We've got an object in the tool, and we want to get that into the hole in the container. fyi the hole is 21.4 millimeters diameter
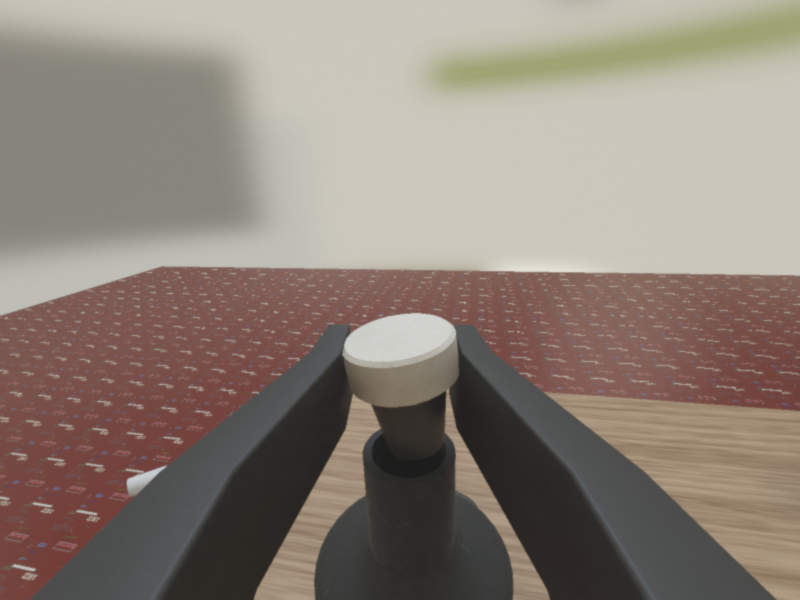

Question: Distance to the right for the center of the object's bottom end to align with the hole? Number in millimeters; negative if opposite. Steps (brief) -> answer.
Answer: Bottom at (416, 439), hole at (408, 449)
Gap along the axis ≈ 2.8 mm
Pushed straight in, it lands at (416, 447)
Its miss has a component of 7.6 px to the right
Scale that way ≈ 3.49 px/mm
Offset = 7.6 / 3.49 = 2.2 mm
So: -2.2
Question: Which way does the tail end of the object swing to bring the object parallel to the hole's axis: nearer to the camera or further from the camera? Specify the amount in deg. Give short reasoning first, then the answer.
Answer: If it were straight, the object would be seen about 51° from end-on
It's seen about 51° from end-on
Its tail end leans 51 - 51 = 0°
So: 0°
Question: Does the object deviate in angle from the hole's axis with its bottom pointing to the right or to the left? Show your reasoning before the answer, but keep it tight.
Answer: Bottom at (416, 439)
30 mm back along its center line: (399, 345)
If it were straight, that would be at (413, 343)
The difference has a component of 14.3 px to the left
At about 3.86 px/mm, that's 14.3 / 3.86 = 3.7 mm
Its tail end leans asin(3.7 / 30) = 7° that way, so its bottom points to the right
So: Right
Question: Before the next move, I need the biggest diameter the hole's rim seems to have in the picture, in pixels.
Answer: 75
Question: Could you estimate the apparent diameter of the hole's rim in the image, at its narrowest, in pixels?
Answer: 52
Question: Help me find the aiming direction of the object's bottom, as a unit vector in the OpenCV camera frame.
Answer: [0.16, 0.93, 0.33]
